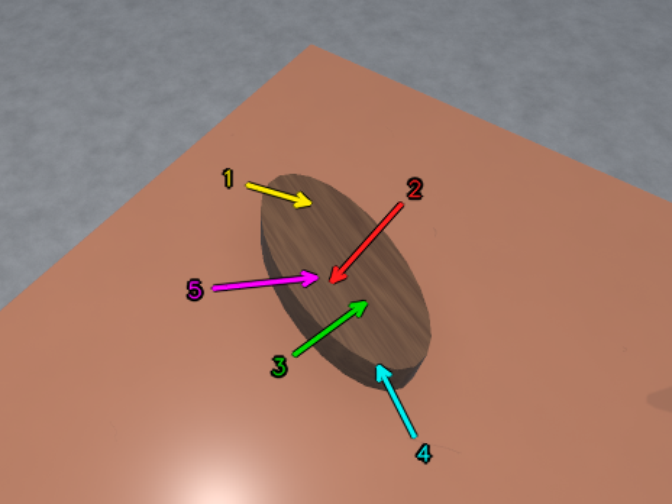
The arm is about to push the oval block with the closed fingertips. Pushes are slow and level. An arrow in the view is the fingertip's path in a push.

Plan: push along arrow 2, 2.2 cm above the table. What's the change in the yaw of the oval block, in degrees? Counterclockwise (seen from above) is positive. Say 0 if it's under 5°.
0
